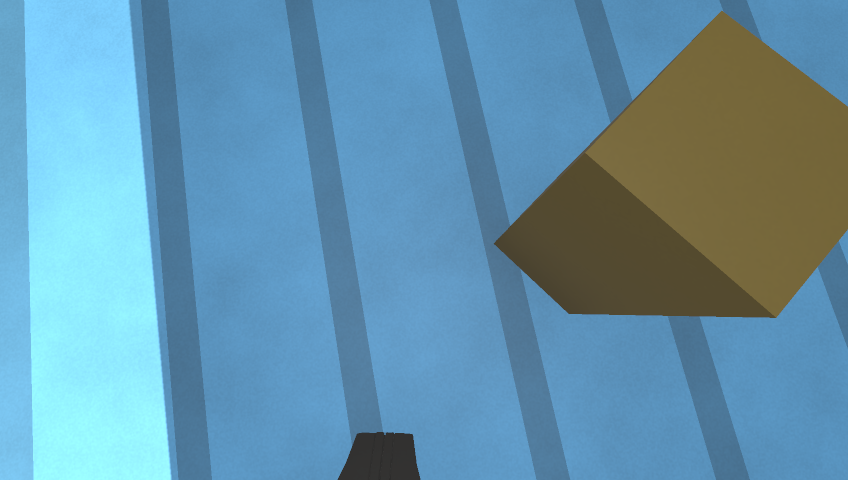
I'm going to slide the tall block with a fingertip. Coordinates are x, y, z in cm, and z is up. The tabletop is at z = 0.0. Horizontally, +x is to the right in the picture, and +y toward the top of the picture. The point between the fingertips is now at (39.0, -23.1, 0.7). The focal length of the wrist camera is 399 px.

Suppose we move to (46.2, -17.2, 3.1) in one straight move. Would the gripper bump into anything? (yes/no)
yes

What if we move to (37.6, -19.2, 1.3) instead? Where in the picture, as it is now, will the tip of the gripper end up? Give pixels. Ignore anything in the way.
(333, 292)
